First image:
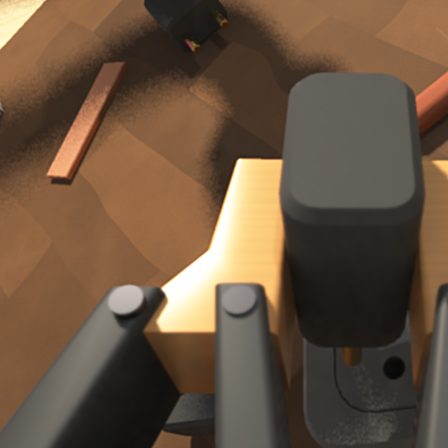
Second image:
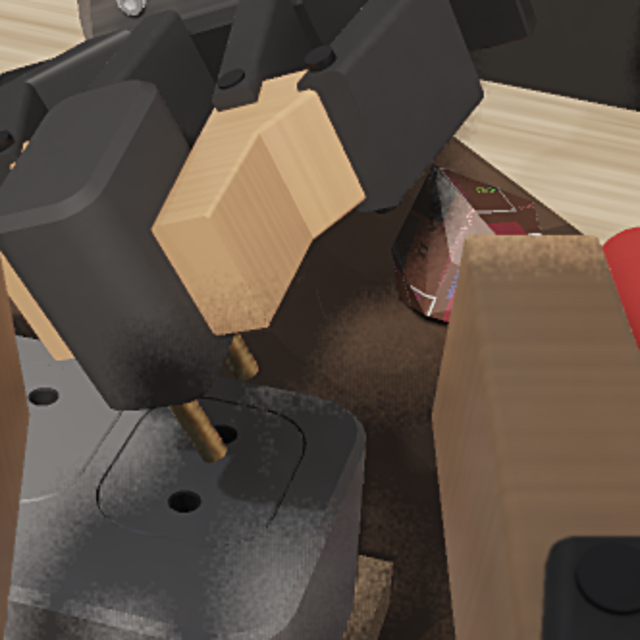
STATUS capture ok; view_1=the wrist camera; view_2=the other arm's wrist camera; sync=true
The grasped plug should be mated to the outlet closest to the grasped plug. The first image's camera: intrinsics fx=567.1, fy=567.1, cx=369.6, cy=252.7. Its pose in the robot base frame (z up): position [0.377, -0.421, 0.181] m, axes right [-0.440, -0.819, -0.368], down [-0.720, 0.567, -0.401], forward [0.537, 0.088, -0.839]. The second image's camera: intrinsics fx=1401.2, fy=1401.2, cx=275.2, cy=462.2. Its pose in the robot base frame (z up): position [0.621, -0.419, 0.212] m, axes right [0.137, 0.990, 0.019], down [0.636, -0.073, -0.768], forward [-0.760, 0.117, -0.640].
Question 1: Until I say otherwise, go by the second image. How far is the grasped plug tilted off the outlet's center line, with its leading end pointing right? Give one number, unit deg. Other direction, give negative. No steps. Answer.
+25

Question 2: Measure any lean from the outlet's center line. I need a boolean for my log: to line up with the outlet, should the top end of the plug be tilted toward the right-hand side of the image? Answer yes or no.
yes

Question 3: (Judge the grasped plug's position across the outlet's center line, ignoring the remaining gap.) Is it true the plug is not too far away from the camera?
Yes

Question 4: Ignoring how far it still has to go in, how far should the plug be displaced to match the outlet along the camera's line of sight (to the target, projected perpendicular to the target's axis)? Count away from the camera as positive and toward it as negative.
+1 mm

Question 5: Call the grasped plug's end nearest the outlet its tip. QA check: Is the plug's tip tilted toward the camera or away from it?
The tip is tilted 2° away from the camera.

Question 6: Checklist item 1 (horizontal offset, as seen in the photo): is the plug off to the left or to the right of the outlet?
Right

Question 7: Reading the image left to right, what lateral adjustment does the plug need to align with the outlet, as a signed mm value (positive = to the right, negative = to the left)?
-5 mm

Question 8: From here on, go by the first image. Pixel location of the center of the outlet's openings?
(391, 329)

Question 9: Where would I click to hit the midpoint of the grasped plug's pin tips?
(352, 319)

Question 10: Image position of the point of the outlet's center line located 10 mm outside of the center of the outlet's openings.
(376, 316)

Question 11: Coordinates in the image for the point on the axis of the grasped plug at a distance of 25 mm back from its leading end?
(352, 254)

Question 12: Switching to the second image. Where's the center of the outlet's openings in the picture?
(203, 467)

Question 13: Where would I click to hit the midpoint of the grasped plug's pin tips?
(232, 413)

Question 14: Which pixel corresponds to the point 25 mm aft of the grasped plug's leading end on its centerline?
(163, 302)

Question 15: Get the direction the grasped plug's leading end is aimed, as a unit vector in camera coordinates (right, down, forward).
[0.41, 0.67, 0.62]

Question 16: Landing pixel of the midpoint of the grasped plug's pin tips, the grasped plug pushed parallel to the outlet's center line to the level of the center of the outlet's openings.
(232, 470)

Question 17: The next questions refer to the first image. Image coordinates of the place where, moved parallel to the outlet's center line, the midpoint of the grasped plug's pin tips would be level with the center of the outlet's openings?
(372, 335)
